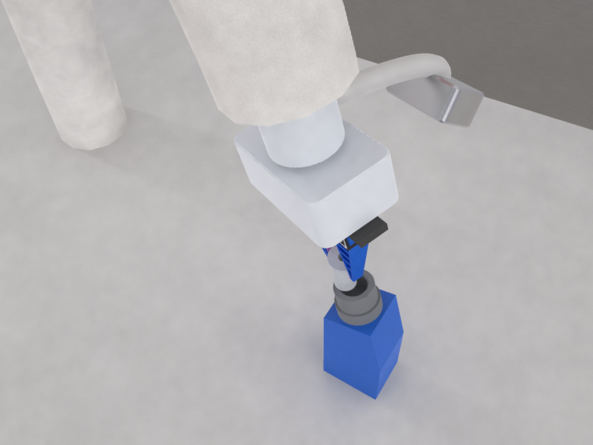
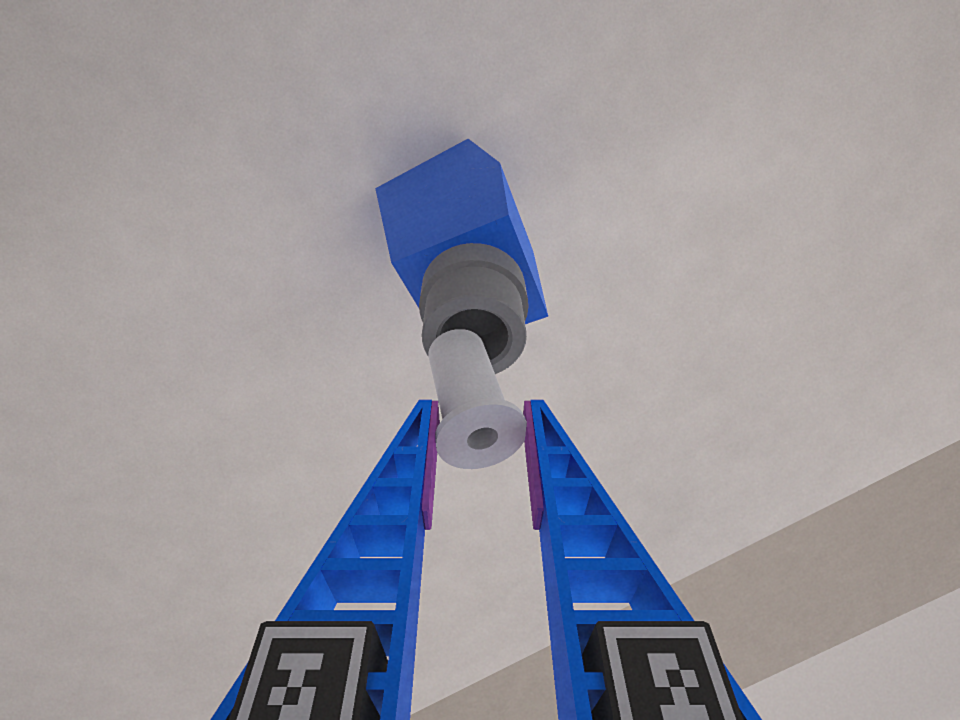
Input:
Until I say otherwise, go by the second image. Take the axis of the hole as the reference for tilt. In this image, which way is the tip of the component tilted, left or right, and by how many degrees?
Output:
Left, 12 degrees
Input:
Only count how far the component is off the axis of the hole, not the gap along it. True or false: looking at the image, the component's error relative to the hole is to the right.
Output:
False
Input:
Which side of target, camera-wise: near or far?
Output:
Far.
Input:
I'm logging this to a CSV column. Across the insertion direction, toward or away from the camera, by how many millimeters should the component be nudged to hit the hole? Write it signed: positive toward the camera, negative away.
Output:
3
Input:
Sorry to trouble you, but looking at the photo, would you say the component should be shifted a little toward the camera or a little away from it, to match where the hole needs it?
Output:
toward
